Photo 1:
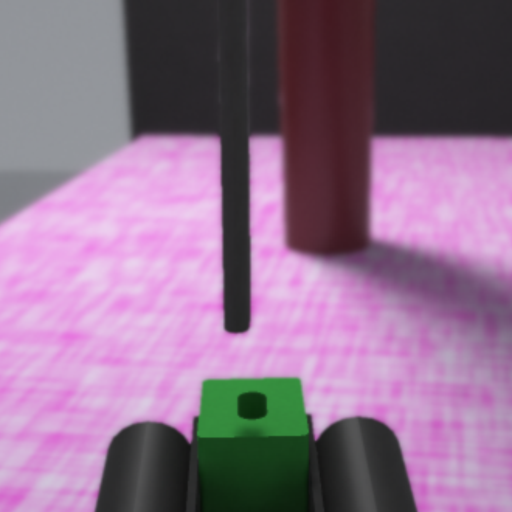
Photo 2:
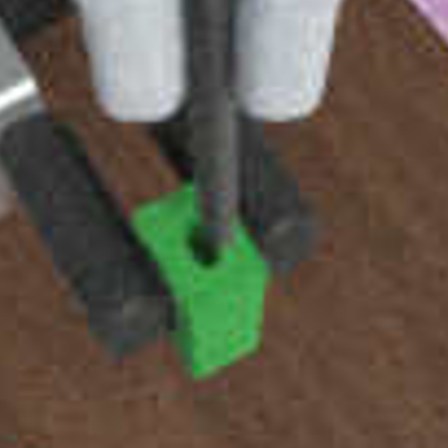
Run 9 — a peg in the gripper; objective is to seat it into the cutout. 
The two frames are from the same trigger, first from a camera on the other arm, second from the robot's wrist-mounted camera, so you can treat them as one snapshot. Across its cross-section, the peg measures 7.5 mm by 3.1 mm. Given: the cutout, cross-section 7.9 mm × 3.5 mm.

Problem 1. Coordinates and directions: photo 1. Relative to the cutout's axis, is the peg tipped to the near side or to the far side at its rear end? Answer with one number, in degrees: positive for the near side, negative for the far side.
0

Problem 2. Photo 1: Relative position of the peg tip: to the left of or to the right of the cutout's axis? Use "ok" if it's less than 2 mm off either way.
ok

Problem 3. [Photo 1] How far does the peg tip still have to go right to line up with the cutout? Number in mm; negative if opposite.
1.4

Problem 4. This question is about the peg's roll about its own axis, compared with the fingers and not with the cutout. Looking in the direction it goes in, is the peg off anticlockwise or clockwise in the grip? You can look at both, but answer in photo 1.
anticlockwise

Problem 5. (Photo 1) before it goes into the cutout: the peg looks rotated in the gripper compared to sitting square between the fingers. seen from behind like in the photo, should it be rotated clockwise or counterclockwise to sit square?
clockwise

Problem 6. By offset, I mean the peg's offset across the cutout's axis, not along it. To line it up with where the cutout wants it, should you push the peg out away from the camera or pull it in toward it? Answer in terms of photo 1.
Pull in

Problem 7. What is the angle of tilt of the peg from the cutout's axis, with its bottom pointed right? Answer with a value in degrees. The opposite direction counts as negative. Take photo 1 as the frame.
-1
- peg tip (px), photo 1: (237, 323)
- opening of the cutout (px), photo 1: (252, 405)
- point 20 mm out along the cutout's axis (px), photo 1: (248, 241)
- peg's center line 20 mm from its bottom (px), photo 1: (235, 153)
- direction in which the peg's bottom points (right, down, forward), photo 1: [0.01, 0.95, 0.32]
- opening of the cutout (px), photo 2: (199, 243)
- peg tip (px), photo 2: (215, 223)
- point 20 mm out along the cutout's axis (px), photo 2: (198, 186)
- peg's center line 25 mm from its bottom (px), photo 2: (213, 142)
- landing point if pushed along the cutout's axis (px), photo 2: (215, 249)
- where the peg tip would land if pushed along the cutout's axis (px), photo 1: (239, 399)
